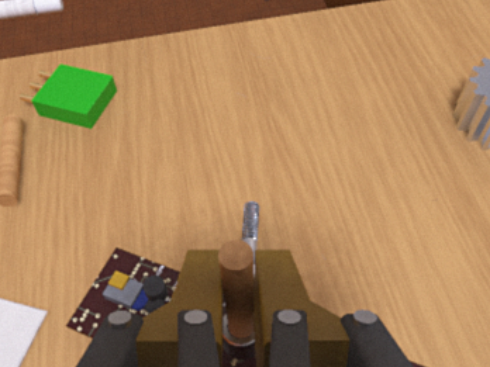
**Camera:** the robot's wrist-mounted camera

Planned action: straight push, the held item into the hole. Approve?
Yes. It's lined up and straight, so slide it straight in.
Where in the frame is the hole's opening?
(240, 325)
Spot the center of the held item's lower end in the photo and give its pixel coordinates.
(241, 325)
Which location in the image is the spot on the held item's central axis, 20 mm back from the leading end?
(239, 297)
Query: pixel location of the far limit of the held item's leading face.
(240, 313)
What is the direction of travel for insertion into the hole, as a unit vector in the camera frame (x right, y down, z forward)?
[0.05, 0.52, 0.85]
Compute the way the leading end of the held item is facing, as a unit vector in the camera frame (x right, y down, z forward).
[0.05, 0.52, 0.85]
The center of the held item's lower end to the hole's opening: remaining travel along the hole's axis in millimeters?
0.2 mm
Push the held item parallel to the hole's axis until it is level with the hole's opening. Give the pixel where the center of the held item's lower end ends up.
(241, 325)
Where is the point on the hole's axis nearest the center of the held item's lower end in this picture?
(240, 325)
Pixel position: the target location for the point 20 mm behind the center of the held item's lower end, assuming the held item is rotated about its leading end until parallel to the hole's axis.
(239, 297)
